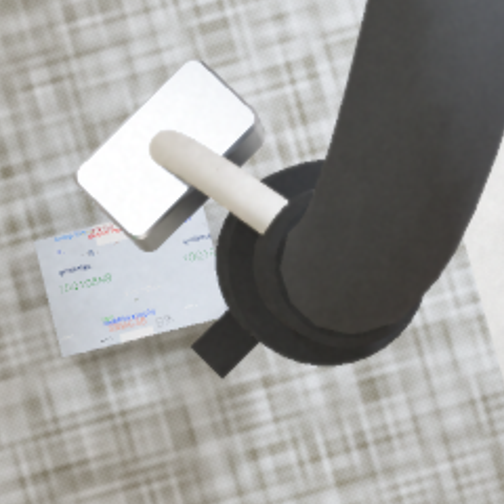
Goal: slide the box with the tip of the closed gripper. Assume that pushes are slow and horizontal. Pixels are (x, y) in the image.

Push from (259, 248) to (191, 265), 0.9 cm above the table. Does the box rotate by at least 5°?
No
